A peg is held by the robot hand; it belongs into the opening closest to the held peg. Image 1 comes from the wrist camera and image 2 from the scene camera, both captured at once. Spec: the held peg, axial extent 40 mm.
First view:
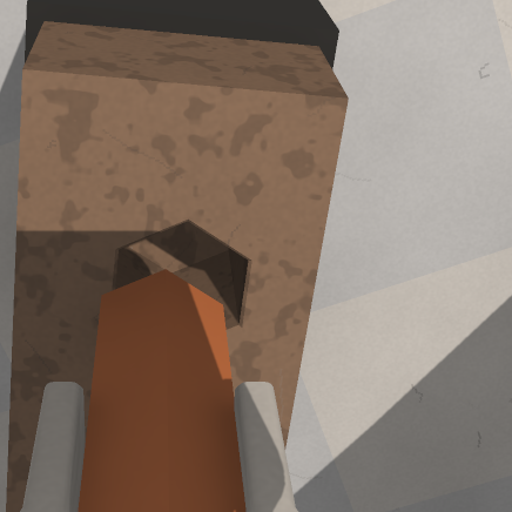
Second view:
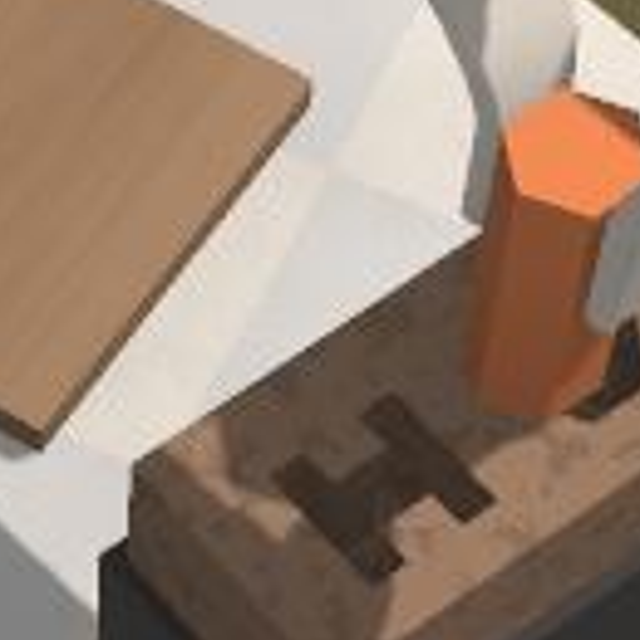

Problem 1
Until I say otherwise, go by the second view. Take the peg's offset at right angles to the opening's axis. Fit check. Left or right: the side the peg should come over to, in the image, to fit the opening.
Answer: Right
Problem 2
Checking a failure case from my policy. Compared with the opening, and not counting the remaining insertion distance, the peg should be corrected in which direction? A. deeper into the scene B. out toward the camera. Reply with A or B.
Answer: A
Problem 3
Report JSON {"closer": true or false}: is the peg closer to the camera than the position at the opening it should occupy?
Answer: {"closer": true}
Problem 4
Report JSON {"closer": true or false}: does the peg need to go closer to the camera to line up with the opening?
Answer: {"closer": false}
